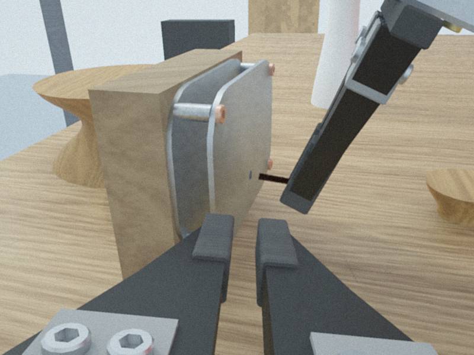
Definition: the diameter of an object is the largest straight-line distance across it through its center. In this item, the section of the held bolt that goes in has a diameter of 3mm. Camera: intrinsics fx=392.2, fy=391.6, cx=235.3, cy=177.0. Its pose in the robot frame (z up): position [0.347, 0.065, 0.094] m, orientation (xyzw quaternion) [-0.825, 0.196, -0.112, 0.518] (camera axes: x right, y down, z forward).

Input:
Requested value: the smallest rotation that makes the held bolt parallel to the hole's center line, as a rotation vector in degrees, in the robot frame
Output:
[-3, -3, -1]

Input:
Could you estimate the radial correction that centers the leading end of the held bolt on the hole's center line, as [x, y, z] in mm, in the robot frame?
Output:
[1.2, 1.3, -1.2]

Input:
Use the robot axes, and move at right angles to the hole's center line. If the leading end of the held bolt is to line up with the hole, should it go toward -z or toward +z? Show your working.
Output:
Move toward the bottom of the picture ≈ 0.3 mm, along [-0.30, -0.33, -0.89]
Move away from the viewer ≈ 2.2 mm, along [0.61, 0.65, -0.45]
z: 0.3 × -0.89 + 2.2 × -0.45 = -1.3 mm
Final answer: -z
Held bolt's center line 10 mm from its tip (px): [285, 180]
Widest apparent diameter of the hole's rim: 11 px
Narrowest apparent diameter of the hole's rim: 3 px
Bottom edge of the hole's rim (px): [249, 181]
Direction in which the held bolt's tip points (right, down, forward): [-0.96, -0.17, 0.22]
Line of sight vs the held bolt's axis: 81 degrees
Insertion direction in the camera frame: [-0.96, -0.11, 0.27]
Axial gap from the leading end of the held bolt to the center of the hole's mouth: 3.9 mm
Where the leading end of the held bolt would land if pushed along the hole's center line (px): [249, 175]
